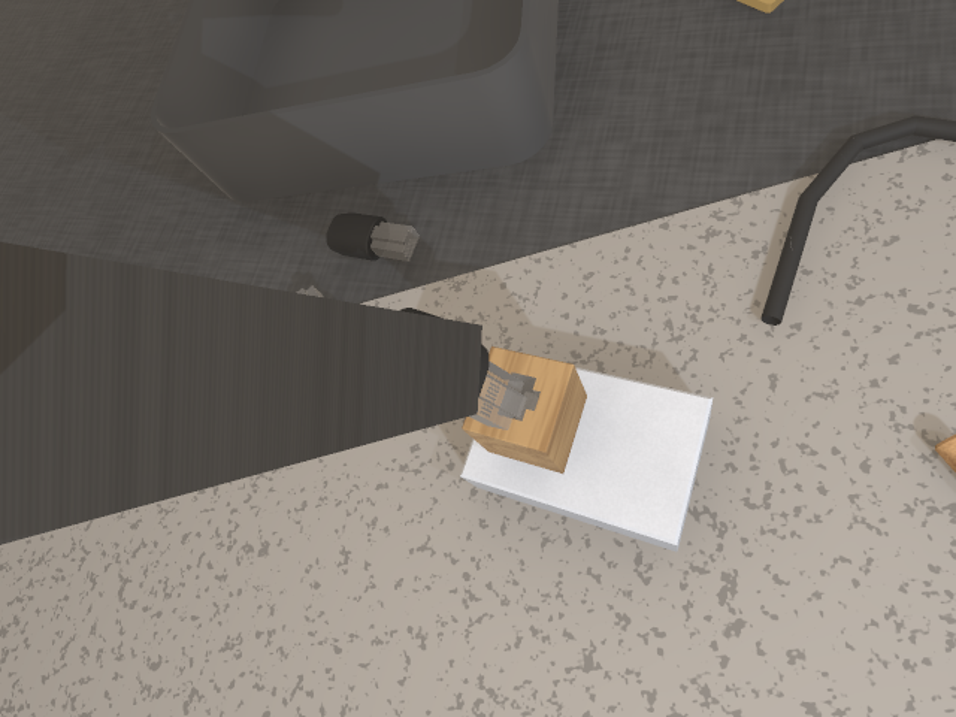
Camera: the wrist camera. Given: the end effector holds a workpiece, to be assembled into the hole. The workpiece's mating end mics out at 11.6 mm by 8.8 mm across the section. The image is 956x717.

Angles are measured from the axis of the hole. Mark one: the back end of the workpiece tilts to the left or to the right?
left
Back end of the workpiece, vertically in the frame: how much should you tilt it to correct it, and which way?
5.4°, down
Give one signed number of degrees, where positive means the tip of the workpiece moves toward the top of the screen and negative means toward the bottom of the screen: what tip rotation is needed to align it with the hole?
5.4
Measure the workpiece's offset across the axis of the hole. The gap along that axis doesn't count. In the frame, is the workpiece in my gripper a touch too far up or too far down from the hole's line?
down
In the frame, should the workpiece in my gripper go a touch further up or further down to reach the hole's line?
up
